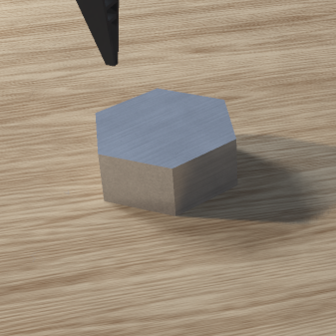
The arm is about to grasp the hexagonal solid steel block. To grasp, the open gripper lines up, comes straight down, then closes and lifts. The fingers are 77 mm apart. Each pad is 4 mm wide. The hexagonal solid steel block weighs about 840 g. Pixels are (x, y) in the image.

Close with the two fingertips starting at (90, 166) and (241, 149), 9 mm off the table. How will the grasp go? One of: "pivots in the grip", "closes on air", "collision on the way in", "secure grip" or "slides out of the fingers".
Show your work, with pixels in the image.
Way in: clear.
The fingers overlap it by 19 mm from their tips.
Width at the pads: 66 mm
Once gripped, the pads press on it head-on.
Weight: about 840 g
Center of mass: (166, 148), 1 mm horizontally from the middle of where it's gripped
The pads can hold that.
Answer: secure grip
